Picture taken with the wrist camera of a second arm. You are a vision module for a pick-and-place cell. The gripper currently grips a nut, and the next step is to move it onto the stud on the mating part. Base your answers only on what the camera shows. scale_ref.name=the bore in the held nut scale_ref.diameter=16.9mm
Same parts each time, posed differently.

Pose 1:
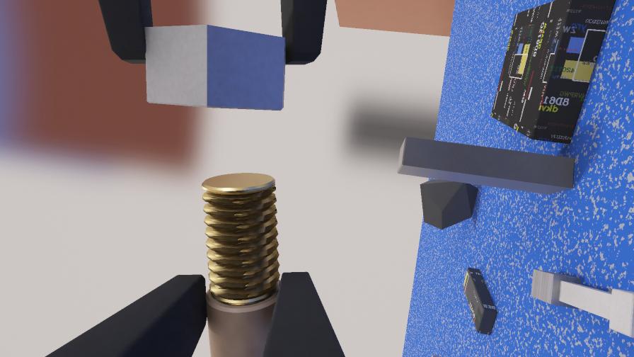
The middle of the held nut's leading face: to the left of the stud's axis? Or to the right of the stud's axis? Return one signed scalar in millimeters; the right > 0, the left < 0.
-2.5

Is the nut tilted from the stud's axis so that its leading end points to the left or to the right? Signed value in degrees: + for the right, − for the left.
-4

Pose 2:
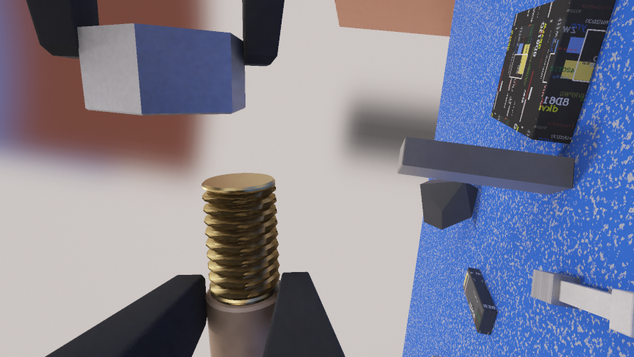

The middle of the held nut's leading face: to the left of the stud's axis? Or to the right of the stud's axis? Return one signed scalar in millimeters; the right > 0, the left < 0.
-11.7

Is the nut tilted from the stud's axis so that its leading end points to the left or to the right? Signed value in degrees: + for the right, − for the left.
-2

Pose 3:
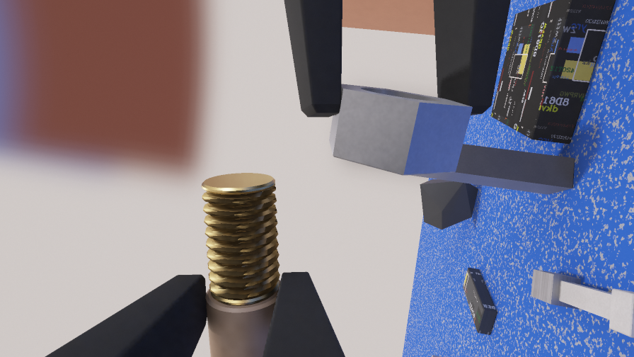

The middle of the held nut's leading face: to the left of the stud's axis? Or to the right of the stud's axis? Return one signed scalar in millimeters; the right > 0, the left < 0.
32.4

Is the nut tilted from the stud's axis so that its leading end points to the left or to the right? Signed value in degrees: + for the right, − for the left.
-9

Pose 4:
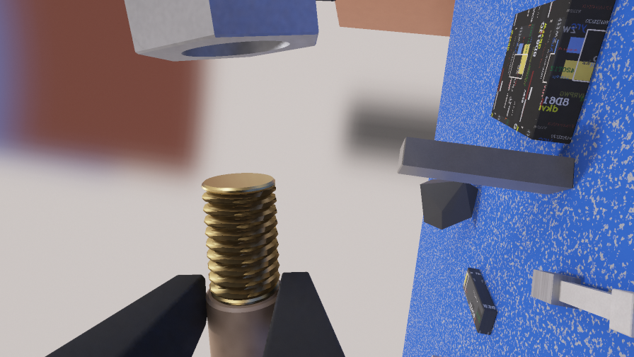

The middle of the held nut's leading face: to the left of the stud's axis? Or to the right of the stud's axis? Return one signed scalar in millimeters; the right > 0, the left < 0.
1.0

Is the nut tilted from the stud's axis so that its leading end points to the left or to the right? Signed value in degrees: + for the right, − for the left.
5

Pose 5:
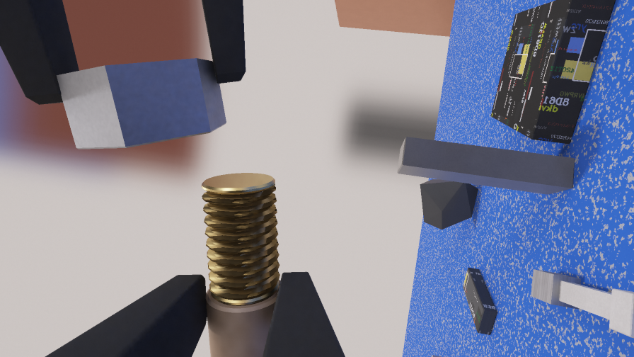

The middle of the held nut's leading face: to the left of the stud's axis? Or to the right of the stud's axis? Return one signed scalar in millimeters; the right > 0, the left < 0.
-15.4

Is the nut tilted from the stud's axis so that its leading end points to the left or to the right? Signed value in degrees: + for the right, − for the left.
6

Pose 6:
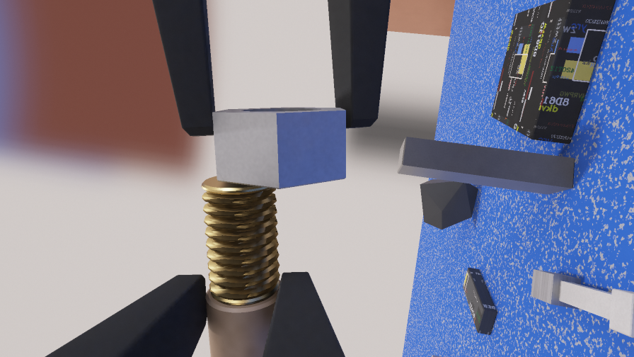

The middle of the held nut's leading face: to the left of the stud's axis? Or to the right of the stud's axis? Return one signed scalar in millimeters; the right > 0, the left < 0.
9.7

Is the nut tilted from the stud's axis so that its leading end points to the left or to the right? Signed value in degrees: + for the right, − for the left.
0

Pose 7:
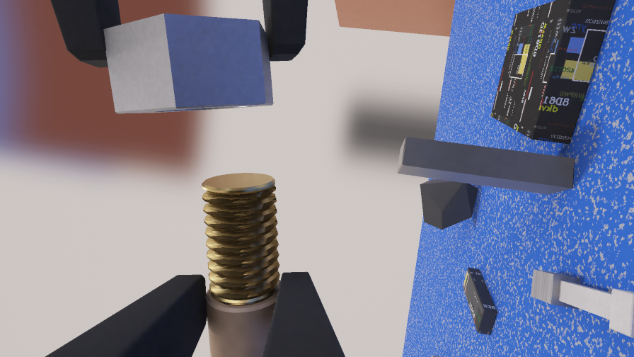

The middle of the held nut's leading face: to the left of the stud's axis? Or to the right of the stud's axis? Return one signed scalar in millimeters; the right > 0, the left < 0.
-6.1

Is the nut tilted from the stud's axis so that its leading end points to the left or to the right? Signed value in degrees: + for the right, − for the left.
2

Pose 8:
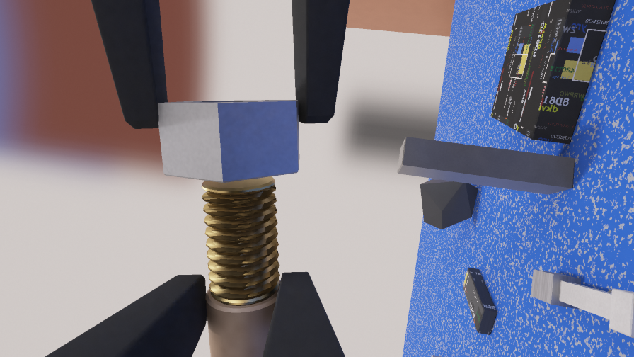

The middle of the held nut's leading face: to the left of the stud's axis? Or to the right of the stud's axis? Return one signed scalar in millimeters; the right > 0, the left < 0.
0.0

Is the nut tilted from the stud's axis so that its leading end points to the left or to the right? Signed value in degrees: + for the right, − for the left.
0
